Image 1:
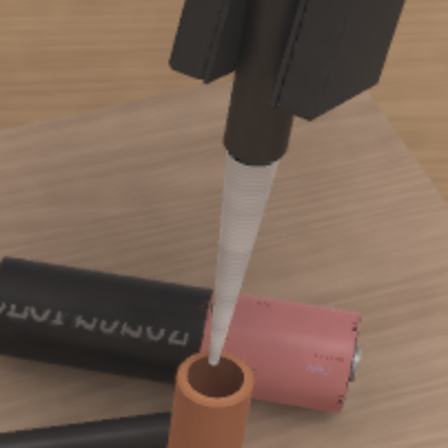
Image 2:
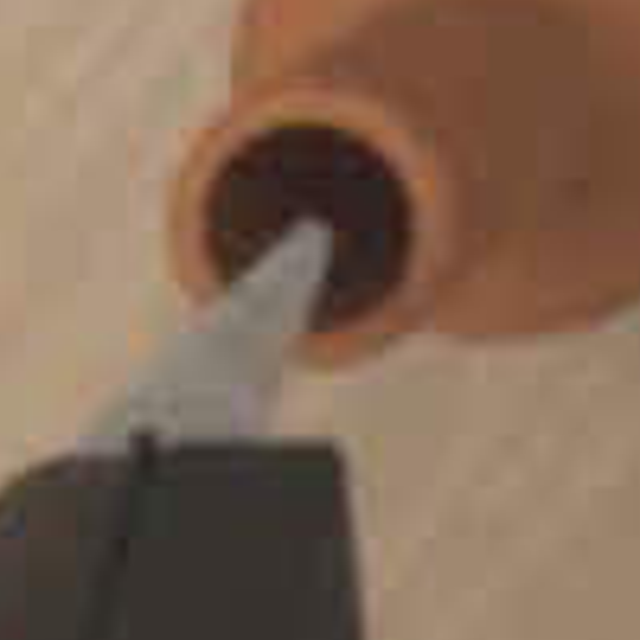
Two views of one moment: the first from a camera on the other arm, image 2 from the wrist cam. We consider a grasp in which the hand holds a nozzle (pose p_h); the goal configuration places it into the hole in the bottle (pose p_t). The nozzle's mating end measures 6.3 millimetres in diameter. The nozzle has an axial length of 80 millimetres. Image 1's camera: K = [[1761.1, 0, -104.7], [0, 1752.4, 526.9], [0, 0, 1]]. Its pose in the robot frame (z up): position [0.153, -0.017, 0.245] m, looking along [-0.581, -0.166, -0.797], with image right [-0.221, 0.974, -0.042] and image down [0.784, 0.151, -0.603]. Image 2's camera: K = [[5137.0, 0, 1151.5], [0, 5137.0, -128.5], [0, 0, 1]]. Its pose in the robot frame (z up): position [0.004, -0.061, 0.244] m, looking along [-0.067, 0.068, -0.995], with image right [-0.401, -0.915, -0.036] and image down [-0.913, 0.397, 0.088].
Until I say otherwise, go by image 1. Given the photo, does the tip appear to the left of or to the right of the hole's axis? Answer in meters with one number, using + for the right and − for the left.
-0.001

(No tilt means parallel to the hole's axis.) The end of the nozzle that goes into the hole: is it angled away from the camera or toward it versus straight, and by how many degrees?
Toward the camera, 7°

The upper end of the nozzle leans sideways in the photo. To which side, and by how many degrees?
Right, 2°

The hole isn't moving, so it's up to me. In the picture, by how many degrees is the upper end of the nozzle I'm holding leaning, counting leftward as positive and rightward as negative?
-2°

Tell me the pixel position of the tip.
(213, 361)

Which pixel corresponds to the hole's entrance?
(215, 376)

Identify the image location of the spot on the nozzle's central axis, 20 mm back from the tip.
(236, 239)

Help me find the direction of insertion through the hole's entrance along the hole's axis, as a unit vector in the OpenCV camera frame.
[0.04, 0.60, 0.80]

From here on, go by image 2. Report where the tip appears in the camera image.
(311, 240)

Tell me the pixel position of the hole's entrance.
(308, 228)

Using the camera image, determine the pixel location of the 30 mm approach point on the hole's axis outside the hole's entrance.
(99, 393)

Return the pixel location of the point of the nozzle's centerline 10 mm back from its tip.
(256, 326)

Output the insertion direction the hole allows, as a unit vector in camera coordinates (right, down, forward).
[0.04, -0.09, 1.00]

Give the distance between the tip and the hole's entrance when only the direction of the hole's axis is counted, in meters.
0.003

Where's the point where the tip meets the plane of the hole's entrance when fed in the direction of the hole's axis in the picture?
(325, 228)

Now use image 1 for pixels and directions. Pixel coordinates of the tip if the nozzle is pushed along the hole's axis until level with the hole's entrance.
(211, 374)
